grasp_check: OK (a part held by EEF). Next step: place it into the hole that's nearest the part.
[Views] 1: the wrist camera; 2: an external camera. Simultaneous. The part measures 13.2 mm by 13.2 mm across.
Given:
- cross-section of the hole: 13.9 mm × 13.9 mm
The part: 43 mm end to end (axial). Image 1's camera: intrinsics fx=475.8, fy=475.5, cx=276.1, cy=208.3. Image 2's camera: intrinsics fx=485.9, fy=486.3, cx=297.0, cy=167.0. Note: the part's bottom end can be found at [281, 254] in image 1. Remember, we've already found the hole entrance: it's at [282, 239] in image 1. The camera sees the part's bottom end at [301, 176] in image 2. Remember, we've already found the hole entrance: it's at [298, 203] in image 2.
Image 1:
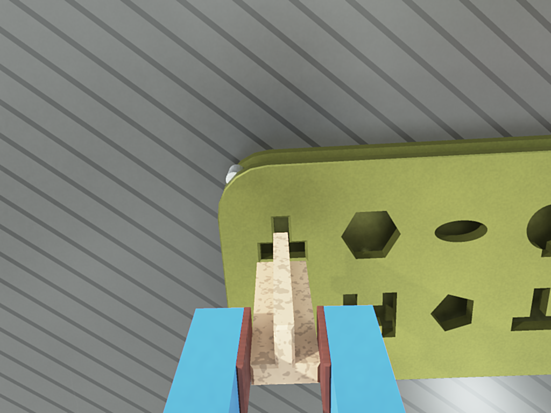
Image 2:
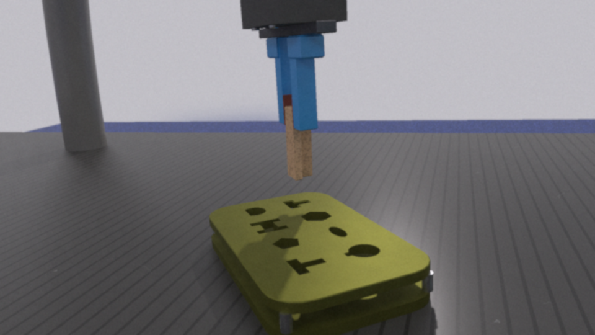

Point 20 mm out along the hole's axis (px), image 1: [281, 271]
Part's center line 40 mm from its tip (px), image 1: [284, 345]
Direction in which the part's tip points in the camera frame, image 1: [-0.01, -0.35, 0.94]
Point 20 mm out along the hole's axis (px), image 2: [296, 172]
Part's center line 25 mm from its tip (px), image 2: [300, 137]
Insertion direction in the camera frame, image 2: [0.06, 0.97, 0.25]
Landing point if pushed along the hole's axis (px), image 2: [303, 202]
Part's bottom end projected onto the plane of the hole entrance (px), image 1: [281, 229]
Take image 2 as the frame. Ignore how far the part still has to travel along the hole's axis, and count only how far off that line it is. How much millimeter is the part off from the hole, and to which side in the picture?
3.1 mm to the right
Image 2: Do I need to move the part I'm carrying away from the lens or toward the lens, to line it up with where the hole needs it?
I need to move it toward the lens.
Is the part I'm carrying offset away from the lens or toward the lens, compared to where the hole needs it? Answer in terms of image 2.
It's offset away from the lens.
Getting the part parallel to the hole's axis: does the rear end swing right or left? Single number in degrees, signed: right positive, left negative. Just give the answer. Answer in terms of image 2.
-1
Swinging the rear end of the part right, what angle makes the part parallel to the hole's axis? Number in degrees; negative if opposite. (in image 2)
-1
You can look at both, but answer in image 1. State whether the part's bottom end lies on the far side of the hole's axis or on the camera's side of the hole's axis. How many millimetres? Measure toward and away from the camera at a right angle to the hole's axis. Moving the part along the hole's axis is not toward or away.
Camera's side, 3.3 mm
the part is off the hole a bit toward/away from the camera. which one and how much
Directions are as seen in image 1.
toward, 3.3 mm
